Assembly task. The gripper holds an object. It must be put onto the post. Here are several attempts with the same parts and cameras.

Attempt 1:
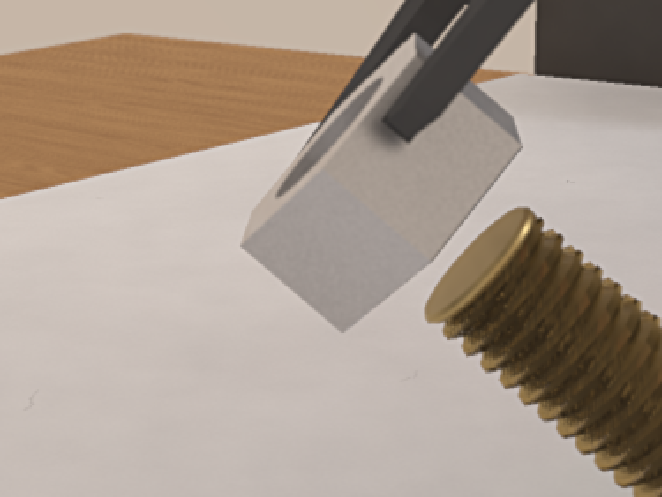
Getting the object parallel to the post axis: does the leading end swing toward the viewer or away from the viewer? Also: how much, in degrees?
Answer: 0.0 deg
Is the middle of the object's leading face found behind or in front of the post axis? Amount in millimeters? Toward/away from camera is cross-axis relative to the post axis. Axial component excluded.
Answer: 0 mm
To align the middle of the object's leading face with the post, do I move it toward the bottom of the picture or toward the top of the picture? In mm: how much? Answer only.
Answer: 0 mm
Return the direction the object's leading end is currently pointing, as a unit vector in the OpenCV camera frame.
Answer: [0.76, 0.65, -0.01]

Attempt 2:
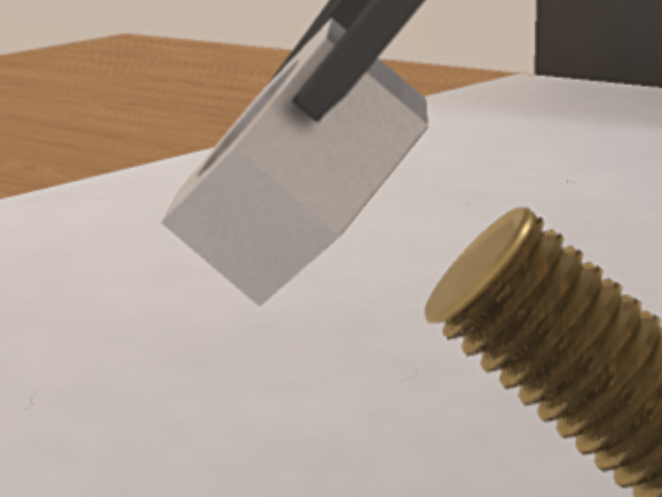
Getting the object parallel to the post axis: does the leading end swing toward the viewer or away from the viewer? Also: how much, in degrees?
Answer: 0.0 deg
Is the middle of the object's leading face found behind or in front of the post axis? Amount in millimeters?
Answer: behind, 10 mm
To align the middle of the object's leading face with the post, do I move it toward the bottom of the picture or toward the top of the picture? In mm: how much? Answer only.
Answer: up, 6 mm
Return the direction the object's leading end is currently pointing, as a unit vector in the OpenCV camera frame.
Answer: [0.76, 0.65, -0.01]

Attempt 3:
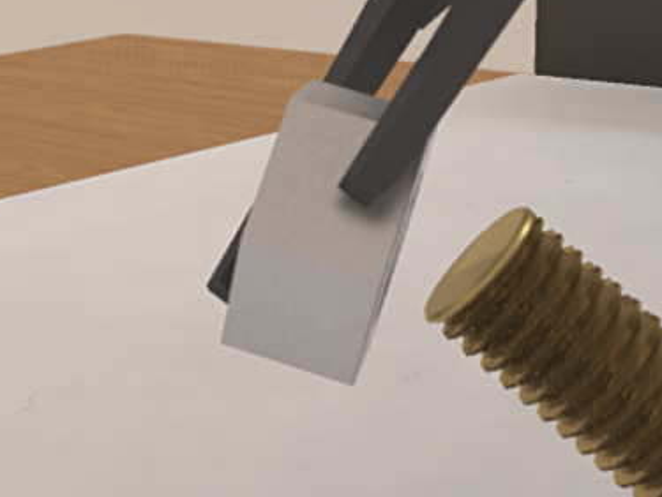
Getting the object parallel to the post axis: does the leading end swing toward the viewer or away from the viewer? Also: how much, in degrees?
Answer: away, 11.0 deg
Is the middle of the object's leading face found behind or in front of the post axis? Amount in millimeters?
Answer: in front, 8 mm
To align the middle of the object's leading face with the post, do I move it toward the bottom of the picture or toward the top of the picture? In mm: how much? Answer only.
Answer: up, 6 mm
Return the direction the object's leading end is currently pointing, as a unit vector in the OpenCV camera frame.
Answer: [0.93, 0.29, -0.24]

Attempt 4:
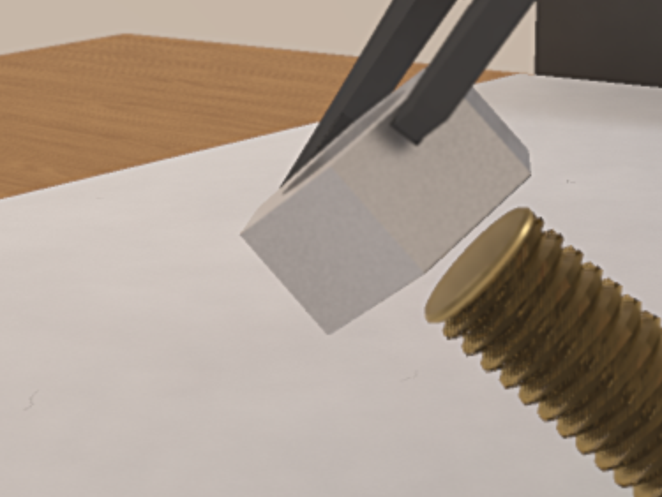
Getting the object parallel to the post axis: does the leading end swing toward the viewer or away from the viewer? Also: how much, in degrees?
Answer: away, 2.5 deg
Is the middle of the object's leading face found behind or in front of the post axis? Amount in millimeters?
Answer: behind, 1 mm
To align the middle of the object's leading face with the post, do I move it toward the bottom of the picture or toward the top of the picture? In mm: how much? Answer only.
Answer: up, 2 mm
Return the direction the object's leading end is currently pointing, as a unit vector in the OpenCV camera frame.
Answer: [0.66, 0.75, -0.03]

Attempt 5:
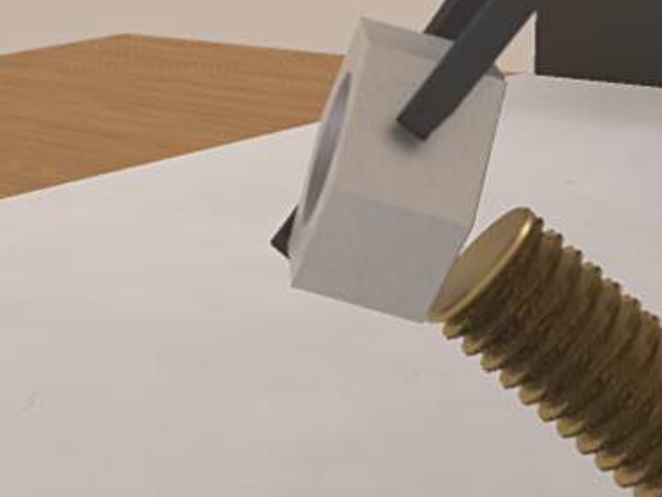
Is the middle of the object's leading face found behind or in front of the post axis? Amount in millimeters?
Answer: in front, 1 mm
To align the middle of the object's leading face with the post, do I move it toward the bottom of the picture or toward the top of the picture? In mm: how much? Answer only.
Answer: down, 7 mm
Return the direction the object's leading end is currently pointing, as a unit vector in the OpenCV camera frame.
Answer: [0.96, 0.27, -0.06]

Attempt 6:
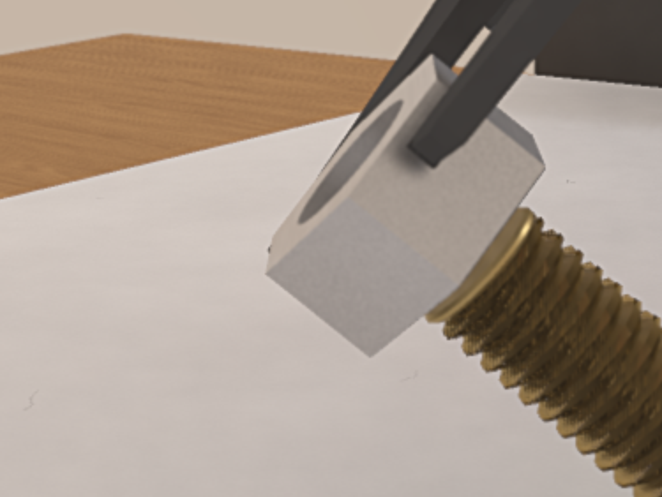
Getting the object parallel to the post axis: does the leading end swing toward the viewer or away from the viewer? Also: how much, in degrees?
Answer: toward, 0.9 deg
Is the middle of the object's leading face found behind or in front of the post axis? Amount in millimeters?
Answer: 0 mm
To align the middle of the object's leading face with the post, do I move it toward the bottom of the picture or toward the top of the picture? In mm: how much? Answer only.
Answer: 0 mm
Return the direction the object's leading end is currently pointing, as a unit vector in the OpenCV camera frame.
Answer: [0.78, 0.63, 0.00]
